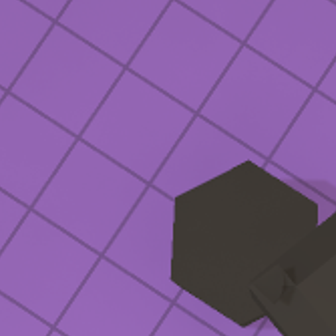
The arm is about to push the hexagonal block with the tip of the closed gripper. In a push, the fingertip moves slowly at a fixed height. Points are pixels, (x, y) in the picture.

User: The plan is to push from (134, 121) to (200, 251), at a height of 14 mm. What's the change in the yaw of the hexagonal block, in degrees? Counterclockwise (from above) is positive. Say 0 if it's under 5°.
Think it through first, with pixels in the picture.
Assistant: In the picture, it goes mostly down.
The center of mass is at (245, 247).
The push's line passes left of the center of mass.
Pushing down, left of the center of mass, turns it counterclockwise.
Answer: 17
